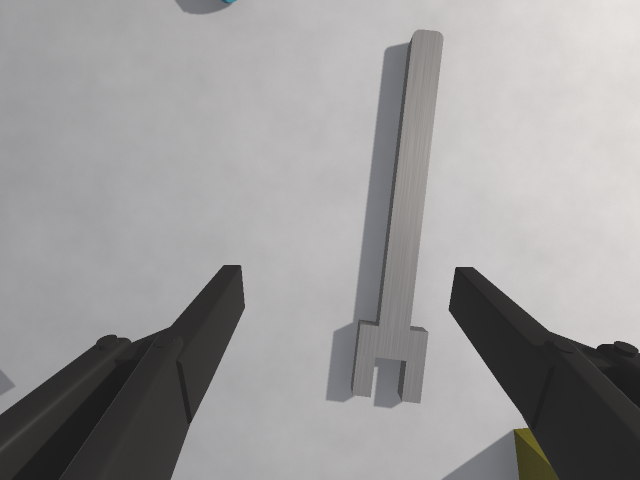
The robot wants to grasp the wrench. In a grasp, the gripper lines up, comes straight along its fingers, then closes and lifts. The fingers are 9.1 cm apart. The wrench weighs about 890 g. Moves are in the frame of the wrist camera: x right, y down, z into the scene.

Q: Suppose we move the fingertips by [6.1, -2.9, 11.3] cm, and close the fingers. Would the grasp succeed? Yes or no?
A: Yes

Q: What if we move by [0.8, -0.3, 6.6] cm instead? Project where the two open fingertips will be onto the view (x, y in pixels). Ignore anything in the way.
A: [280, 266] and [419, 267]

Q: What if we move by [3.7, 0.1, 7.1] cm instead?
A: [325, 273] and [461, 274]

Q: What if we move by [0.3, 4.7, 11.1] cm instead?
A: [281, 324] and [395, 326]

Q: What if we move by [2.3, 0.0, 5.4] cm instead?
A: [302, 273] and [451, 275]
